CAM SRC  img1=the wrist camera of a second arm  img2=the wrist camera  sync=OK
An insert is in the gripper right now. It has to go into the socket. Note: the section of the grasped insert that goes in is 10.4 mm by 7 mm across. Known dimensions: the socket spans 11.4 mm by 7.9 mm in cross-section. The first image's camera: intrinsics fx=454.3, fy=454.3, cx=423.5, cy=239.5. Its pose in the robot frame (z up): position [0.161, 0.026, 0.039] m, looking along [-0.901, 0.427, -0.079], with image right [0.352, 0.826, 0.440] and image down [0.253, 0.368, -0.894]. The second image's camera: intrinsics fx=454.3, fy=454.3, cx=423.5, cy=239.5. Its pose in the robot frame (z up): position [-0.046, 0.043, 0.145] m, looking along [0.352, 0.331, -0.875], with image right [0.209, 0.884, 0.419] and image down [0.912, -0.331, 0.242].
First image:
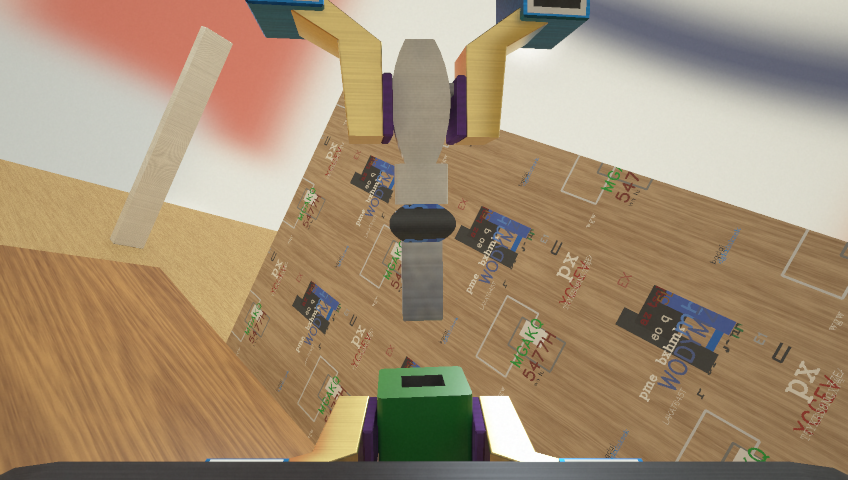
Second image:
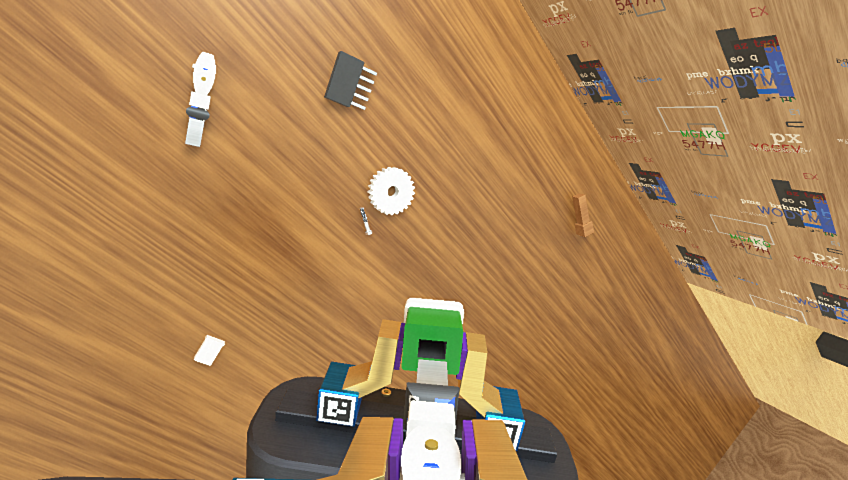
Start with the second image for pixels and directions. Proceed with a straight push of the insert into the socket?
Yes. It's lined up and straight, so push it straight in.
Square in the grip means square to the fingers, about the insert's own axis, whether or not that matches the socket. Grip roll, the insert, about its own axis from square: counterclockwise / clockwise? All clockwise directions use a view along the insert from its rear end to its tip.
clockwise
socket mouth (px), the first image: (422, 380)
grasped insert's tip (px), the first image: (422, 317)
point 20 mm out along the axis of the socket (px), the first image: (421, 307)
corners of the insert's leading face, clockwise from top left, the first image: (403, 315), (439, 314), (442, 320), (403, 321)
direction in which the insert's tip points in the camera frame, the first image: [0.01, 1.00, 0.07]
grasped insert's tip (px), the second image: (431, 368)
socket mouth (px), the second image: (432, 349)
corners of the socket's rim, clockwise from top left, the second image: (419, 339), (446, 341), (445, 359), (417, 357)
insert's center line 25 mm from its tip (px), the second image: (431, 405)
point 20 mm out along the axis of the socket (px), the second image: (431, 372)
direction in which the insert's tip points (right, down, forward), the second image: [0.03, -0.18, 0.98]
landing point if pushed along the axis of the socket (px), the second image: (432, 349)
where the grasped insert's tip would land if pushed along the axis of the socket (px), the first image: (422, 380)
